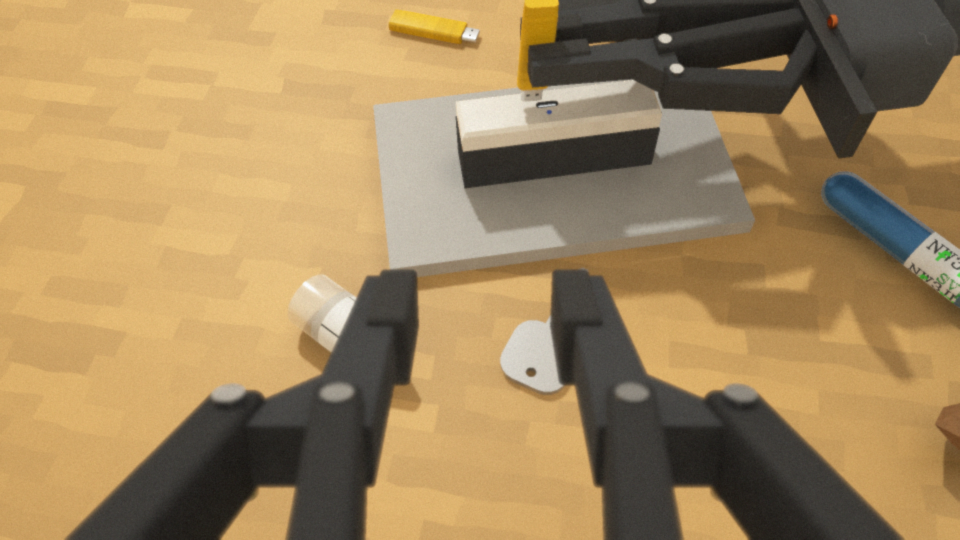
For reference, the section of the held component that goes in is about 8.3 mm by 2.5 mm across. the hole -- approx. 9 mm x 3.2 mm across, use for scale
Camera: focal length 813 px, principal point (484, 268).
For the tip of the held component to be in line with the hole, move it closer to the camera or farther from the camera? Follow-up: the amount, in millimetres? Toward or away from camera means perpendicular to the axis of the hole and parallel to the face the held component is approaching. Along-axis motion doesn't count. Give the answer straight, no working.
Farther, 0.8 mm
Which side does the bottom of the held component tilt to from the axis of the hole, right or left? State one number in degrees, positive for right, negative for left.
-2.7
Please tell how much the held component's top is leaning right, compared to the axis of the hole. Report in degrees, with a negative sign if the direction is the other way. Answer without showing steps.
2.7
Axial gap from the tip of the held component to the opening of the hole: 3.0 mm
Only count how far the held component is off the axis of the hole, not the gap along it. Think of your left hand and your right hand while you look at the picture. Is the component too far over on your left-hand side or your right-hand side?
It's too far over on the left-hand side.
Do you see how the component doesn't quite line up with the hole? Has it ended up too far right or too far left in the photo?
It's ended up too far left.
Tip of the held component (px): (531, 99)
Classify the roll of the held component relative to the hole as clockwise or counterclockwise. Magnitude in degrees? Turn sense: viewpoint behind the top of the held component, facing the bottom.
0.0 deg
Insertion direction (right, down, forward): [0.02, 0.54, 0.84]
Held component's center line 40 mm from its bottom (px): (540, 11)
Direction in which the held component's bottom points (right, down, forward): [-0.03, 0.59, 0.80]
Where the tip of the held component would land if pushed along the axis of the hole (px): (531, 104)
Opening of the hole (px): (547, 104)
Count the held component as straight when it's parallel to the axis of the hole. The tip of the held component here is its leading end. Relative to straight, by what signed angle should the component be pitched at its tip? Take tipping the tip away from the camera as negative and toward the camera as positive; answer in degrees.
-4.1°
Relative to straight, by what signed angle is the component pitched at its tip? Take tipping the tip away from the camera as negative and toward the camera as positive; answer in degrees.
+4.1°
